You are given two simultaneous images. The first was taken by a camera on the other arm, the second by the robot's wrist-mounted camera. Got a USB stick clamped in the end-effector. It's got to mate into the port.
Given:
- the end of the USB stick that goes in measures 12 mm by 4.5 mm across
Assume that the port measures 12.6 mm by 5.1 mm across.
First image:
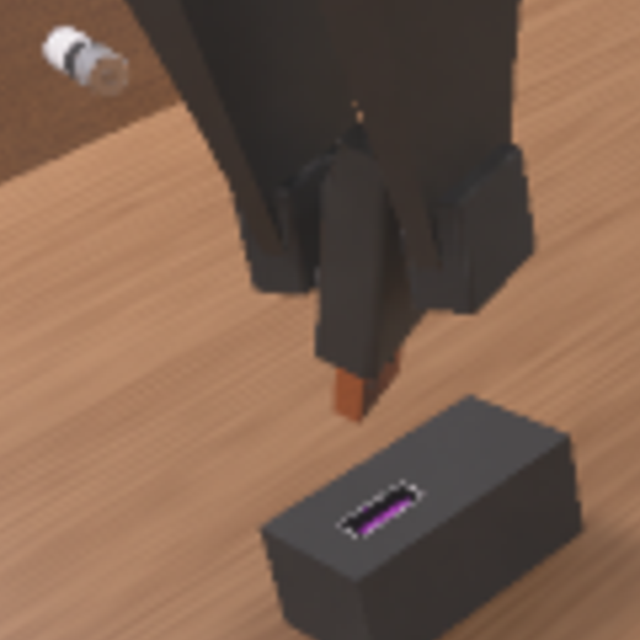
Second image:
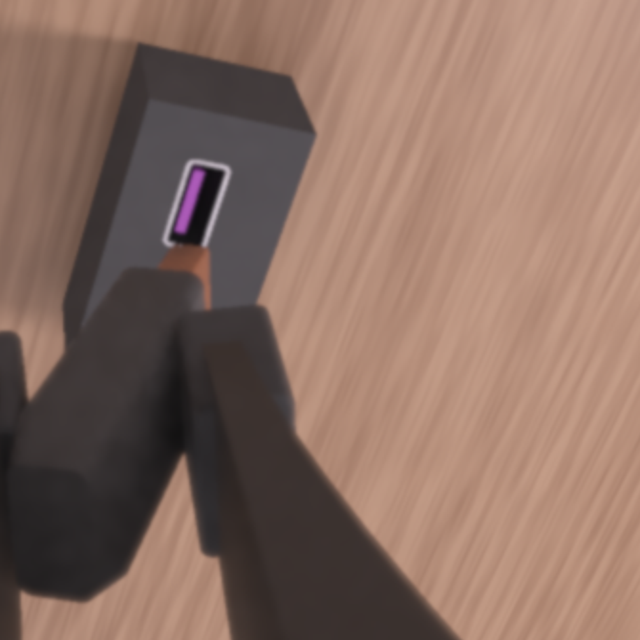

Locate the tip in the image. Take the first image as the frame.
(366, 392)

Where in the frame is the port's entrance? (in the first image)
(380, 510)

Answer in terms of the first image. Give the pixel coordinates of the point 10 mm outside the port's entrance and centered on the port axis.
(368, 454)

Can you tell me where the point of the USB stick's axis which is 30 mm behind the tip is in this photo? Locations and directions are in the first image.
(380, 235)

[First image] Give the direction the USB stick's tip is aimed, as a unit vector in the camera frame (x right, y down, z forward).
[-0.12, 0.68, 0.72]

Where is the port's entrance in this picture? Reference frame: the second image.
(196, 206)

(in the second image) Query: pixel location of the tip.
(192, 291)

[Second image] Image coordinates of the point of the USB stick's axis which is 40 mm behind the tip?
(82, 481)

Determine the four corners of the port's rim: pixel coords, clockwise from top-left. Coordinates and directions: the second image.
(191, 161), (228, 169), (201, 248), (165, 242)

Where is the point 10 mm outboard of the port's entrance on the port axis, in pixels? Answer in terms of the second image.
(205, 245)

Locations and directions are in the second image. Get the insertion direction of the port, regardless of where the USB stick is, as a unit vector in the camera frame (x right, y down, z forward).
[-0.13, -0.43, 0.89]

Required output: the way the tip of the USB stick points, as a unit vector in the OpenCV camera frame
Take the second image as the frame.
[0.23, -0.30, 0.93]

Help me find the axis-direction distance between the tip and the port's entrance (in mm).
22 mm

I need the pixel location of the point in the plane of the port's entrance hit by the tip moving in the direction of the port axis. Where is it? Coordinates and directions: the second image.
(173, 199)

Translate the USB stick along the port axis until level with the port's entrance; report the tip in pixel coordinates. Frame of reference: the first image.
(393, 518)

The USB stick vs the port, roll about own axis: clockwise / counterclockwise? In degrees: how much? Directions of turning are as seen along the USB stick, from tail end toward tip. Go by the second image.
counterclockwise, 18 deg

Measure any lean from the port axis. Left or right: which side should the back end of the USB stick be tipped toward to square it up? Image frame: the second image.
Right

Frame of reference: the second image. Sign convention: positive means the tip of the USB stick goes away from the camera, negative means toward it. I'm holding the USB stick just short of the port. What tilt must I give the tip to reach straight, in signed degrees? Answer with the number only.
-12

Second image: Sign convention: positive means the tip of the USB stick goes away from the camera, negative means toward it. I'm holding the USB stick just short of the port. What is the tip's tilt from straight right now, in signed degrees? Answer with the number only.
12

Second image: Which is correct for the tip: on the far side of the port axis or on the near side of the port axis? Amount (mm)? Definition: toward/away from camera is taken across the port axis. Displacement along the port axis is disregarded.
near side, 2 mm

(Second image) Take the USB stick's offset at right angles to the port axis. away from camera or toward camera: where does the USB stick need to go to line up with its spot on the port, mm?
away from camera, 2 mm

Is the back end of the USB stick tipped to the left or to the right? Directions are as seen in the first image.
right

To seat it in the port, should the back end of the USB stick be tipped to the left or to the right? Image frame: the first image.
left
